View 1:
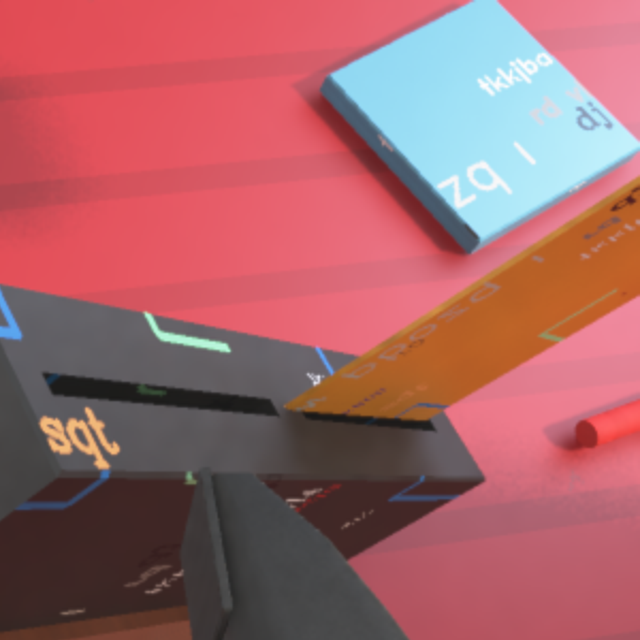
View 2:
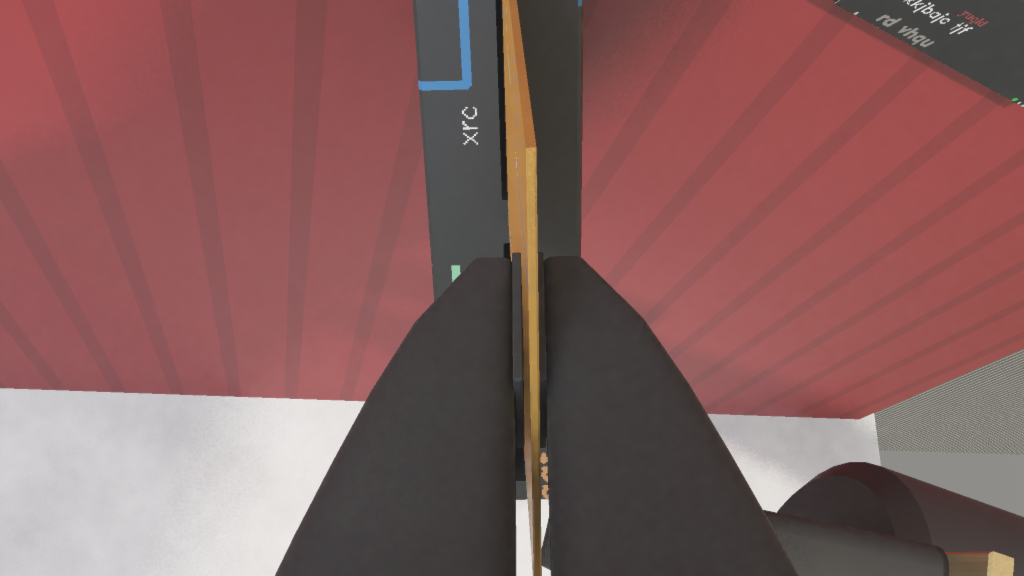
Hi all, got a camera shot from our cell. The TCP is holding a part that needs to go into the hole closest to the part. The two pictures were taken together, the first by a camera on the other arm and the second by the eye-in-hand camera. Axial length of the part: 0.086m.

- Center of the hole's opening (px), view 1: [373, 418]
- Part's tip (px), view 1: [361, 414]
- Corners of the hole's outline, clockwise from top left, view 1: [296, 402], [428, 417], [437, 431], [306, 419]
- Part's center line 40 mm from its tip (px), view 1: [590, 274]
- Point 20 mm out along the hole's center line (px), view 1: [477, 351]
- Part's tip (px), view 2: [507, 85]
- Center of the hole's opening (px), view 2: [506, 44]
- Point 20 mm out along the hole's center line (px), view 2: [505, 86]
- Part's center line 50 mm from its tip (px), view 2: [519, 228]
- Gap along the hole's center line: 0.7 mm
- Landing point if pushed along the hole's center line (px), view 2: [507, 84]
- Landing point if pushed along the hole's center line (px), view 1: [357, 416]
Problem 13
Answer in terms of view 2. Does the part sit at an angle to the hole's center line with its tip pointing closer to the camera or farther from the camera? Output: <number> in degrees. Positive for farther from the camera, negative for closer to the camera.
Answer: -1
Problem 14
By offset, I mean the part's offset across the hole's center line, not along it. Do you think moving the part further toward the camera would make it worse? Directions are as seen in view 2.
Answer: No
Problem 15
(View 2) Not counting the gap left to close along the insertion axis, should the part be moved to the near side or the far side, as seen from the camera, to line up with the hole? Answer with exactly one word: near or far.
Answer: near
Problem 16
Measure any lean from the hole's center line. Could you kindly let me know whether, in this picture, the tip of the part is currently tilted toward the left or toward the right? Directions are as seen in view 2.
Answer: The tip is tilted toward the left.
